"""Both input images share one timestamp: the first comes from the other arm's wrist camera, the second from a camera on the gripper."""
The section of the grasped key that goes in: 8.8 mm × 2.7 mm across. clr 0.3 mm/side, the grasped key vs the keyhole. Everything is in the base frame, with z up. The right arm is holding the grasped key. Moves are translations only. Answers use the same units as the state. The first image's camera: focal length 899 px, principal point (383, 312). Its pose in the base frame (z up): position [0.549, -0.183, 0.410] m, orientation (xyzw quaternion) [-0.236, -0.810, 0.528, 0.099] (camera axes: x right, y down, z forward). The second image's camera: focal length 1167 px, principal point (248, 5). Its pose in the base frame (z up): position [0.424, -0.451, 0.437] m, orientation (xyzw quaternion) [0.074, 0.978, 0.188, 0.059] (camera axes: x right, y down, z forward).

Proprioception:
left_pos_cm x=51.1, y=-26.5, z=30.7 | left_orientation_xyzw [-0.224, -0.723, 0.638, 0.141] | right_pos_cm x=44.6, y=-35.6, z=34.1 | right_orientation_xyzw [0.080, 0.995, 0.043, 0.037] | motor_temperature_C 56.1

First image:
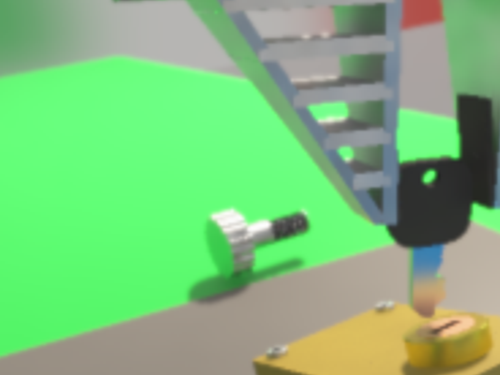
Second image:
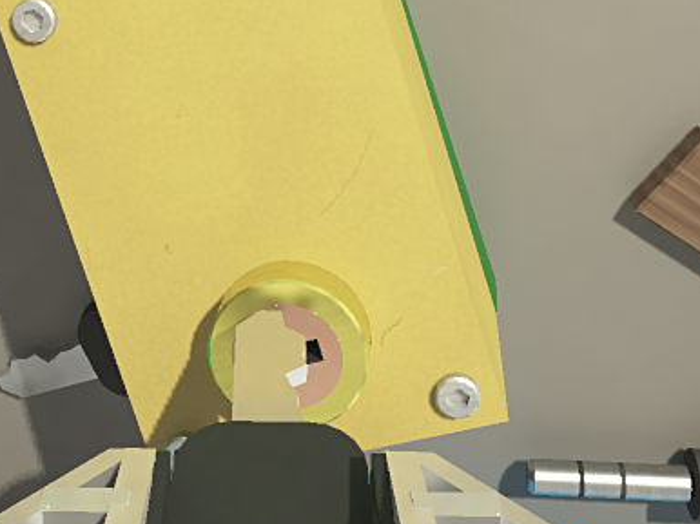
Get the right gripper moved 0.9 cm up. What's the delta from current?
x=0.0, y=0.0, z=0.9
